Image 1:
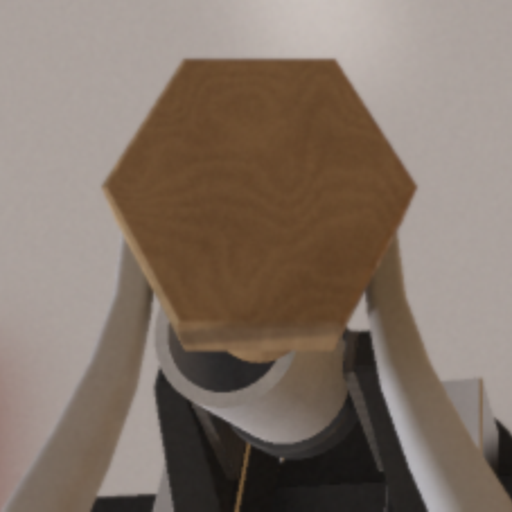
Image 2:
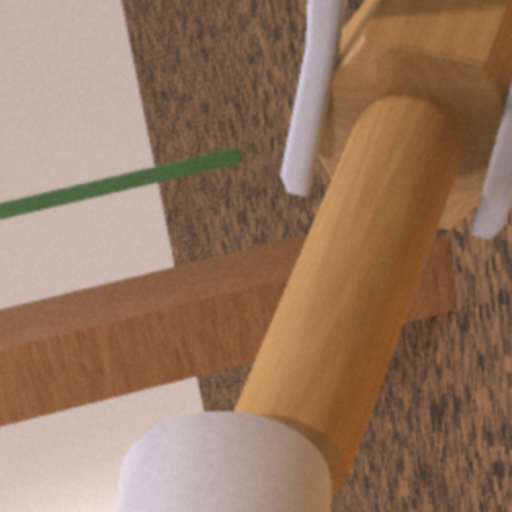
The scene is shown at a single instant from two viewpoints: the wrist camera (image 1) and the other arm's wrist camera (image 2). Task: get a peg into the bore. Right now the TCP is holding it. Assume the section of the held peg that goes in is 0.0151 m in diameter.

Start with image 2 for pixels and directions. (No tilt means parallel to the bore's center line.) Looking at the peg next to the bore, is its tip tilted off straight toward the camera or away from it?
Its tip is tilted off away from the camera.
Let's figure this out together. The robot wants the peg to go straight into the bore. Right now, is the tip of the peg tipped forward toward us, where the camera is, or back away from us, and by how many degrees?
Back away from us, 4 degrees.
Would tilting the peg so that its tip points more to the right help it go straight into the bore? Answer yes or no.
yes
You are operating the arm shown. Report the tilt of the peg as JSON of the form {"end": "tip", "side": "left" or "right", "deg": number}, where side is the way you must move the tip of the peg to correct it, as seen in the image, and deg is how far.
{"end": "tip", "side": "right", "deg": 17}
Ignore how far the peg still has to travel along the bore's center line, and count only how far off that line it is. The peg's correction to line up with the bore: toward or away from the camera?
Toward
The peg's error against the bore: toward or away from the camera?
Away
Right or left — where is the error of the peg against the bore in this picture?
Right
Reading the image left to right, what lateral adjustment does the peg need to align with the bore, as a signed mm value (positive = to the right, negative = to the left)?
-6.2 mm
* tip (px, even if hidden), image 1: [259, 312]
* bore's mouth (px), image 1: [226, 327]
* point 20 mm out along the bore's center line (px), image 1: [183, 295]
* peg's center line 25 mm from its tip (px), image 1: [259, 280]
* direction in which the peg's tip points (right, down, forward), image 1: [0.00, 0.42, 0.91]
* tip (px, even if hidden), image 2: [280, 471]
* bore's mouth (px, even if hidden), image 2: [224, 484]
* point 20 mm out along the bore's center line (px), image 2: [231, 357]
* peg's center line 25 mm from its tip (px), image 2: [341, 314]
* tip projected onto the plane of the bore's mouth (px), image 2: [279, 494]
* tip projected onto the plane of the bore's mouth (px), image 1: [265, 317]
